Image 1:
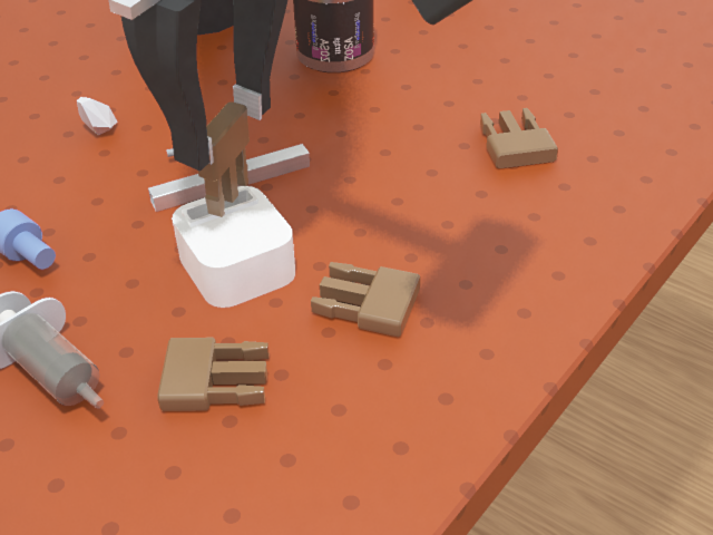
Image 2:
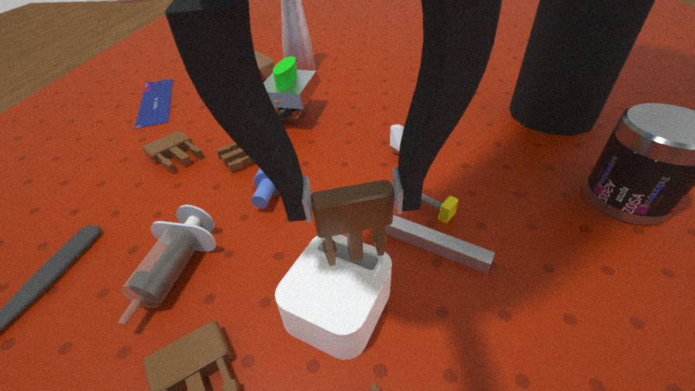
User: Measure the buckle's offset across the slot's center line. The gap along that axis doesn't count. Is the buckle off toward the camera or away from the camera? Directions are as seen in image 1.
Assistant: away from the camera
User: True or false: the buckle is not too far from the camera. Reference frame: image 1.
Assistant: False
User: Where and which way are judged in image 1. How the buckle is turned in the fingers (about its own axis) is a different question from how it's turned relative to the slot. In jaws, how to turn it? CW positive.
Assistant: +9°
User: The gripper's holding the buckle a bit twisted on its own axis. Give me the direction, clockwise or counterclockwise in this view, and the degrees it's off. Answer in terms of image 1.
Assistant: Counterclockwise, 9°
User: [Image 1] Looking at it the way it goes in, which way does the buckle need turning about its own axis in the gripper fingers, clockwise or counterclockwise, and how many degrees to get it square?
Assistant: 9° clockwise
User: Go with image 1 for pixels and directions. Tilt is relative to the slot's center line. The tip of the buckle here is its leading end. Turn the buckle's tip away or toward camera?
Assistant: toward
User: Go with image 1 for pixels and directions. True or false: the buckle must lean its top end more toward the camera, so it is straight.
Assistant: False
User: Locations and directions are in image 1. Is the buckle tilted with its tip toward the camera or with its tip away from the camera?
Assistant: It's tilted 2° with its tip away from the camera.
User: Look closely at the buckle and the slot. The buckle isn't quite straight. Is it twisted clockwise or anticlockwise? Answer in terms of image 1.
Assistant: anticlockwise
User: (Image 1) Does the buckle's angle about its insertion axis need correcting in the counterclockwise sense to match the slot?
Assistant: No.
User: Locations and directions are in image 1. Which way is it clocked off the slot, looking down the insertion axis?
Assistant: Counterclockwise
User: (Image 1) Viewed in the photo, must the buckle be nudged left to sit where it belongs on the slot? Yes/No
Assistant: Yes
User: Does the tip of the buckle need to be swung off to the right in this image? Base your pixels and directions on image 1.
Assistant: Yes.
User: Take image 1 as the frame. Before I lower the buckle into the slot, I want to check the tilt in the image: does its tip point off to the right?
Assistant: No
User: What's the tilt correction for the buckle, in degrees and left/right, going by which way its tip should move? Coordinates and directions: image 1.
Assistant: 2° right
